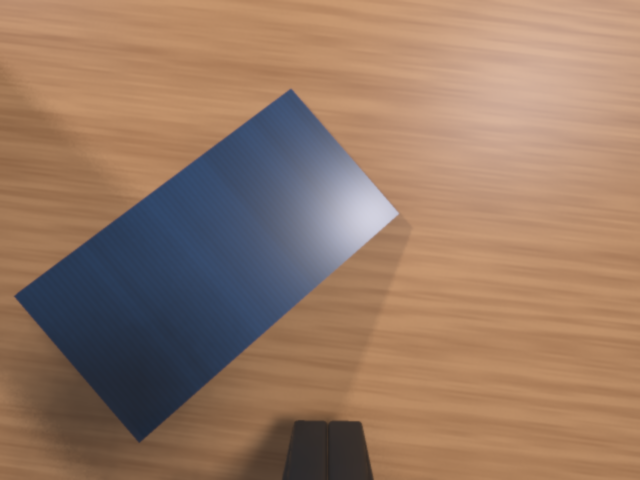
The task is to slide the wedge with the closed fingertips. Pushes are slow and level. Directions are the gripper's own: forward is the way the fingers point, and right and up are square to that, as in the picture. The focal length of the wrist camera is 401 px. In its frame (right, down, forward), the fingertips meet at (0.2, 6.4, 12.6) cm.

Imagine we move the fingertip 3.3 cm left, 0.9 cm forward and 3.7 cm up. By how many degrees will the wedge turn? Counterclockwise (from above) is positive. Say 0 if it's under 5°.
0

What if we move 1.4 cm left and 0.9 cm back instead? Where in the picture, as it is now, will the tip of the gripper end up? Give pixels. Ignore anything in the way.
(281, 466)
